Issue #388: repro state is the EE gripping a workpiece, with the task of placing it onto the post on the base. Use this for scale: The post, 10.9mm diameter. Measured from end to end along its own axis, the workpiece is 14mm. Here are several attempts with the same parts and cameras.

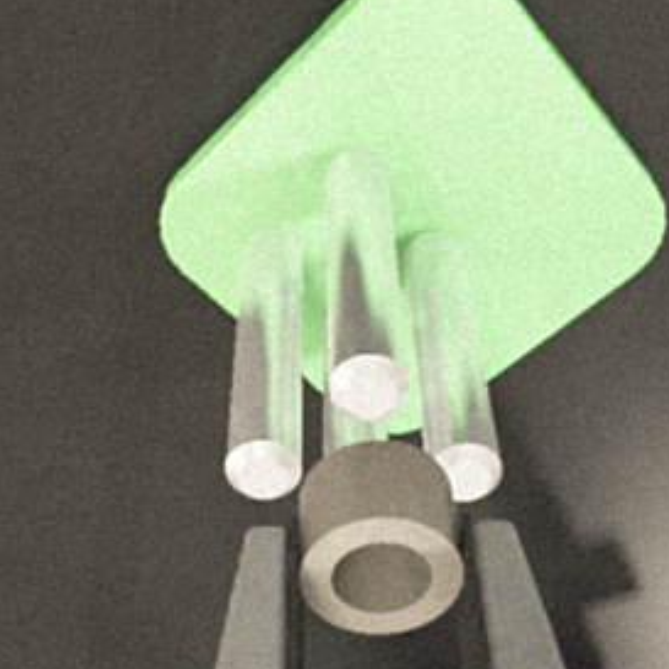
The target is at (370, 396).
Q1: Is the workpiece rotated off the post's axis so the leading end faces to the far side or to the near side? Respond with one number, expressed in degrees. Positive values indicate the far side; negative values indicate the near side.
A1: 0

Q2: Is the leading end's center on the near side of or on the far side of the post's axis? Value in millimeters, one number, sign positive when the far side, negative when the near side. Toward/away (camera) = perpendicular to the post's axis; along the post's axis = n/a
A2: 0
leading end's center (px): (376, 498)

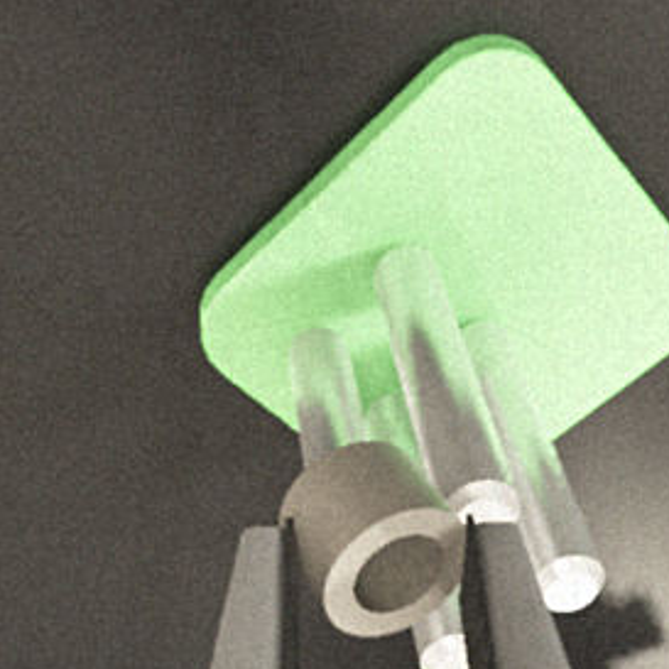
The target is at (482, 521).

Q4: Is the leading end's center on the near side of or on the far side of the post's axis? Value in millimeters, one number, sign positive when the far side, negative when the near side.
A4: -12
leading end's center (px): (349, 504)

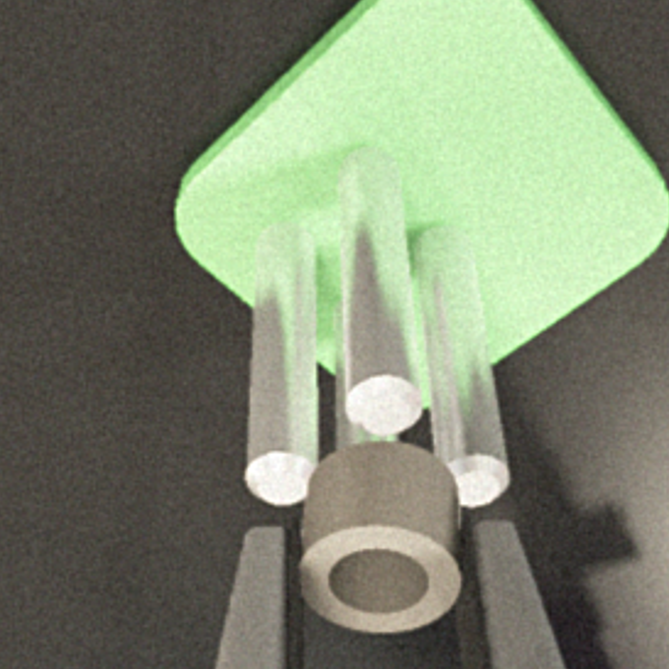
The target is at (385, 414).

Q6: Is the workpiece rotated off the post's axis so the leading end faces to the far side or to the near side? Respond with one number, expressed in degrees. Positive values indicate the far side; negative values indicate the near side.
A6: 1

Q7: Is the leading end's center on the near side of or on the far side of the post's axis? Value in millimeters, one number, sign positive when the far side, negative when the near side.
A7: -9
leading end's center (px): (383, 496)

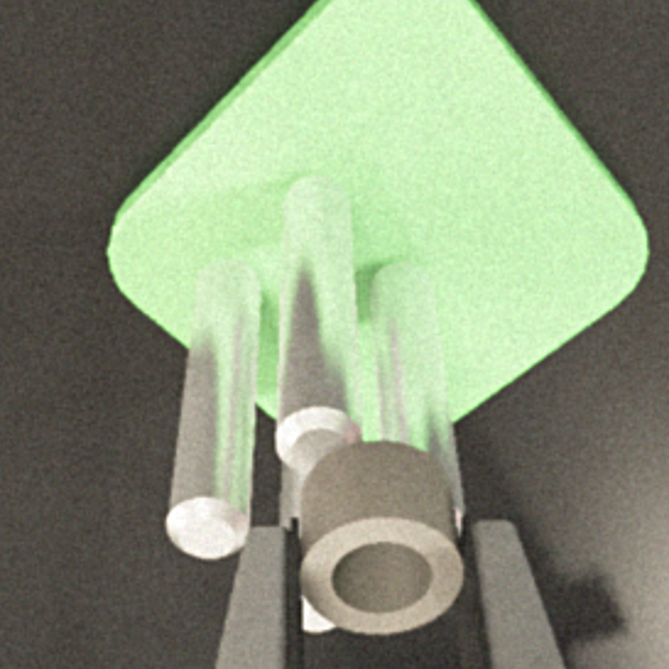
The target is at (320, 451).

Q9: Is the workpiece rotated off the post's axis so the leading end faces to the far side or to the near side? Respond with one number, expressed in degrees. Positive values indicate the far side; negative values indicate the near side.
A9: 0

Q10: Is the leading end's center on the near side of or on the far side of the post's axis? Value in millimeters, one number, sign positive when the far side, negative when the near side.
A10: 3
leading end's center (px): (376, 499)

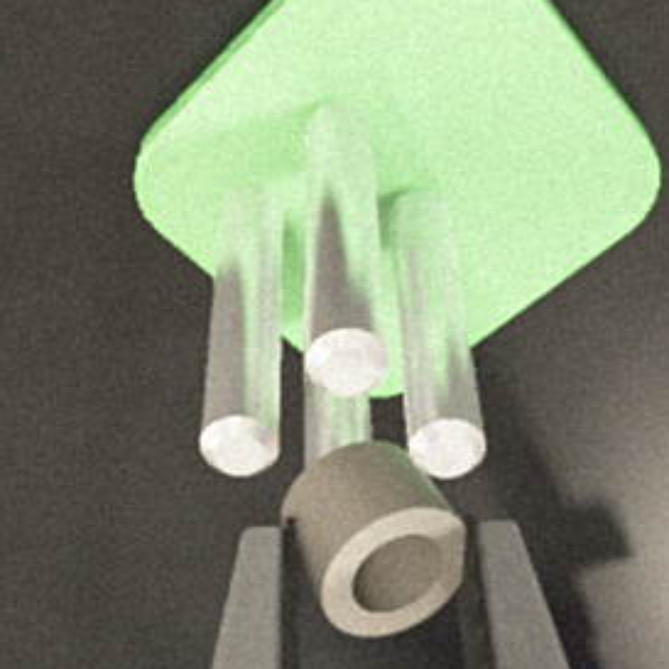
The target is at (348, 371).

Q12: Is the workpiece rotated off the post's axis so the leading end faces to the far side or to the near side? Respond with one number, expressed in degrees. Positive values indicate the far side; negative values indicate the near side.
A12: 5

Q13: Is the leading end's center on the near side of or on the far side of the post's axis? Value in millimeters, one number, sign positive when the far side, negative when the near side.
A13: 5
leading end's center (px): (351, 504)

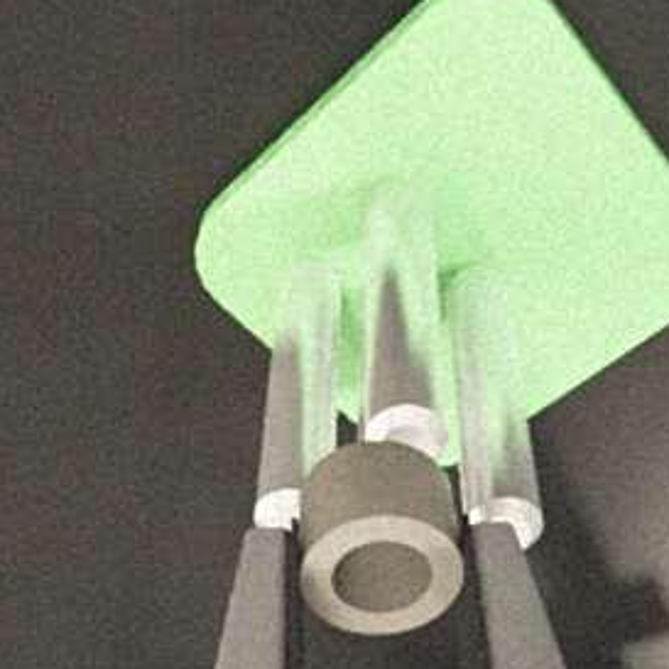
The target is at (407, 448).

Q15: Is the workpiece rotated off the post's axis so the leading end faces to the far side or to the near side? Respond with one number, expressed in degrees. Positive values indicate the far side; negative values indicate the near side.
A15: 1

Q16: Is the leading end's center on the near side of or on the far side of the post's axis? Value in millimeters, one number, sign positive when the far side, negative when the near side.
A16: -1
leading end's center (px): (374, 499)

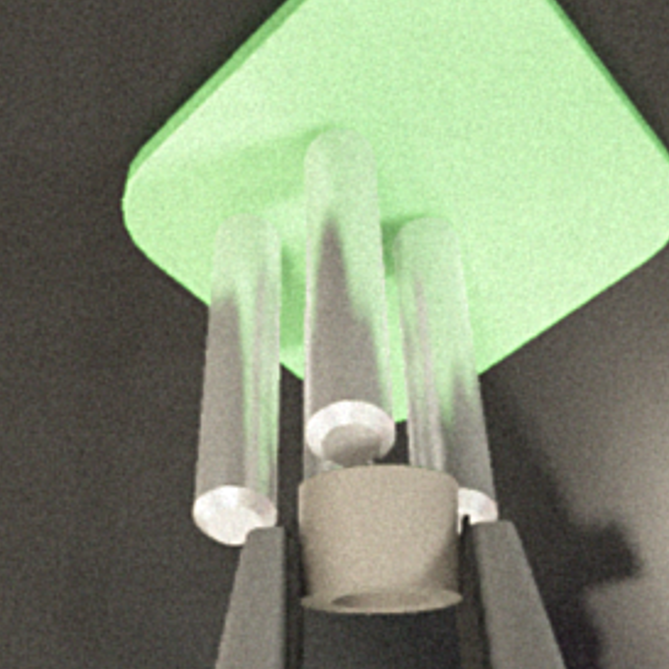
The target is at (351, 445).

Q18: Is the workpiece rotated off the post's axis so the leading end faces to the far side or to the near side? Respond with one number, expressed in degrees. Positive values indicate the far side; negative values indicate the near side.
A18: -28

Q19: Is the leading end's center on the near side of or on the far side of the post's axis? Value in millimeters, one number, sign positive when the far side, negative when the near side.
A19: 0
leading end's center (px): (378, 485)

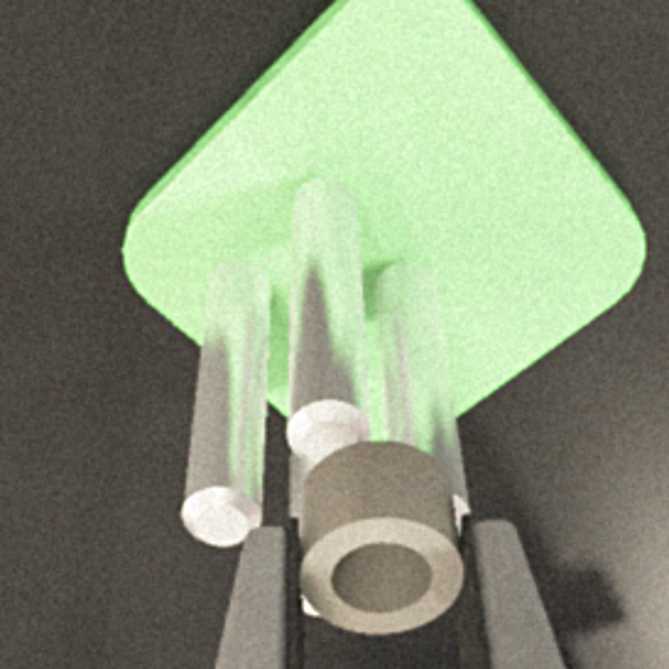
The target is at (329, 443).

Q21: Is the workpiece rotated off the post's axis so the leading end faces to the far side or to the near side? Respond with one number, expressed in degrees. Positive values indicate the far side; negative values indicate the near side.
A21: 0

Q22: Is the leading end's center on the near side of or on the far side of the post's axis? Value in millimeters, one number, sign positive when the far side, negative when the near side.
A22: 0
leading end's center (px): (376, 498)
